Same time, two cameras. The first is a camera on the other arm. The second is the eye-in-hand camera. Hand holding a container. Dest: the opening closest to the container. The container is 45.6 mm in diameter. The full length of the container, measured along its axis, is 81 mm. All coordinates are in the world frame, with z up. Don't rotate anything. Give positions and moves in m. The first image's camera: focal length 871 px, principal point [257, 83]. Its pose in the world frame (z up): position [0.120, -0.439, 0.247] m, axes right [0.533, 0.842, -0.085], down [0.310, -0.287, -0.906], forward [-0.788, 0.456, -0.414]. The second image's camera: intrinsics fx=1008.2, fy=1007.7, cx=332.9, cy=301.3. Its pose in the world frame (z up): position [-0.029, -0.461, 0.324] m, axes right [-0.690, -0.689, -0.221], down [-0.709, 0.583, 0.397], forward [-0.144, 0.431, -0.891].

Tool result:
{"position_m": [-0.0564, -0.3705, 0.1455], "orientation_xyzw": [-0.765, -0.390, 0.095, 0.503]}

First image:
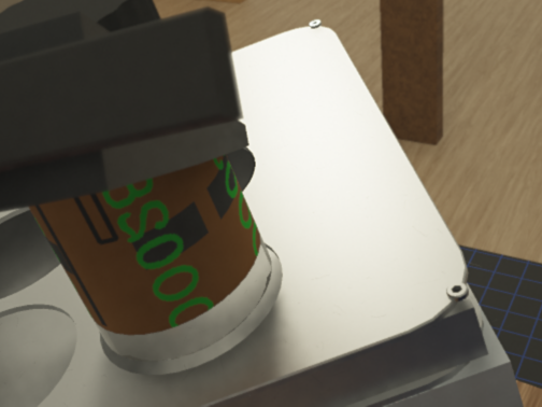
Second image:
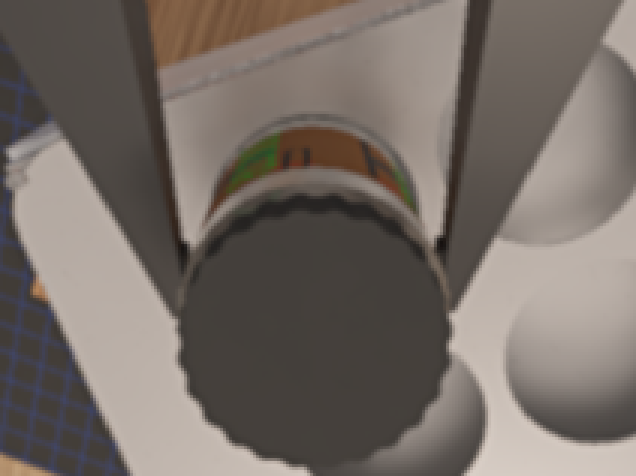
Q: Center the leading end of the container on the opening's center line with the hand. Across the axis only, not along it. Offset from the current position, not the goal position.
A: [-0.0014, 0.0004, -0.0001]
